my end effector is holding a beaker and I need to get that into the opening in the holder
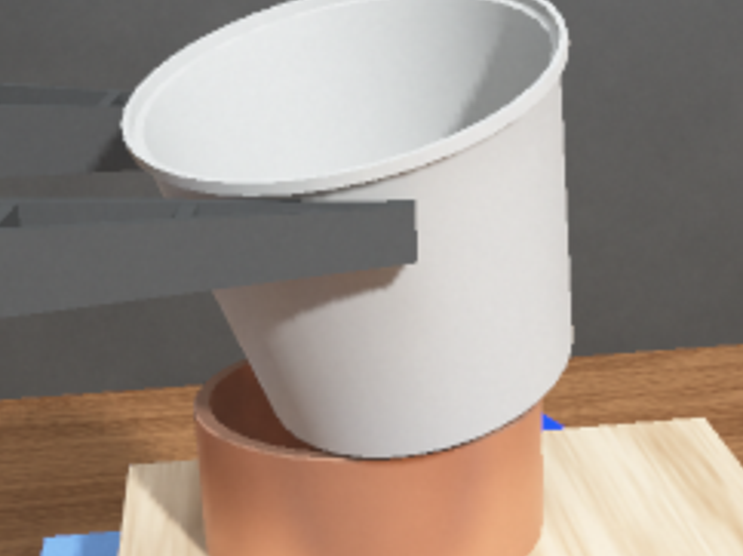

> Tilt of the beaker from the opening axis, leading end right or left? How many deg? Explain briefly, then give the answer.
Leading end at (421, 359)
50 mm back along its center line: (350, 93)
If it were straight, that would be at (410, 64)
The difference has a component of 60.9 px left
At about 6.47 px/mm, that's 60.9 / 6.47 = 9.4 mm
Its upper end leans asin(9.4 / 50) = 11° that way, so its leading end points right
So: right, 11 deg
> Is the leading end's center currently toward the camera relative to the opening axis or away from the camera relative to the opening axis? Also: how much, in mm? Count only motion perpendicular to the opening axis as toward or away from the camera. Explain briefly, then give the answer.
Leading end at (421, 359), opening at (369, 390)
Gap along the axis ≈ 9.3 mm
Pushed straight in, it lands at (423, 410)
Its miss has a component of 22.4 px toward the camera
Scale that way ≈ 2.08 px/mm
Offset = 22.4 / 2.08 = 10.8 mm
So: toward, 10.8 mm
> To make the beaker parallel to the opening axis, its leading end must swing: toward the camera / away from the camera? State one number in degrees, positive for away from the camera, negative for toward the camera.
-14
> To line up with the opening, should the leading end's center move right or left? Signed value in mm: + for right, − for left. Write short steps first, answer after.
Leading end at (421, 359), opening at (369, 390)
Gap along the axis ≈ 9.3 mm
Pushed straight in, it lands at (423, 410)
Its miss has a component of 52.9 px right
Scale that way ≈ 5.73 px/mm
Offset = 52.9 / 5.73 = 9.2 mm
So: -9.2
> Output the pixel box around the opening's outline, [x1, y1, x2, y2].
[210, 338, 526, 452]
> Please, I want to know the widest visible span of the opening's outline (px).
317 px
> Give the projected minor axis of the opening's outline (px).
113 px
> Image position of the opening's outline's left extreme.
(209, 397)
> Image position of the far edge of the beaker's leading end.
(409, 282)
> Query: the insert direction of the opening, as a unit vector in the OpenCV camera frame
[0.00, 0.93, 0.35]
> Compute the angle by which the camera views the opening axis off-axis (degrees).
69 deg
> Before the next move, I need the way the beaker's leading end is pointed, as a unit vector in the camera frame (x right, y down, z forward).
[0.16, 0.80, 0.58]
